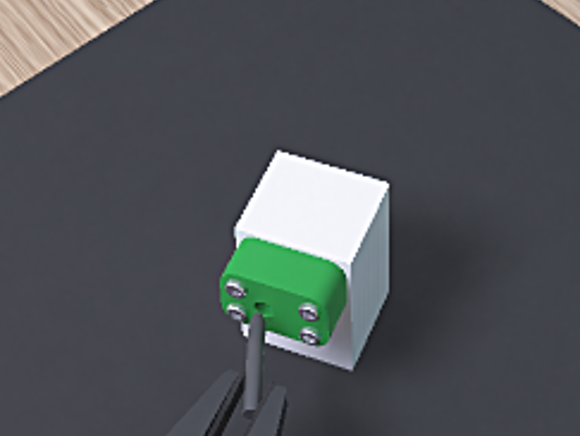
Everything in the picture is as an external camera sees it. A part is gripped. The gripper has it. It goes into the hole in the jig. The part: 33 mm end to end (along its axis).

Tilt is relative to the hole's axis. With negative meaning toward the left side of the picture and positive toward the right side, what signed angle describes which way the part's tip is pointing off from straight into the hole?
-19°
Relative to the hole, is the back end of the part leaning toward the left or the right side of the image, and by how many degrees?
Toward the right side, 19 degrees
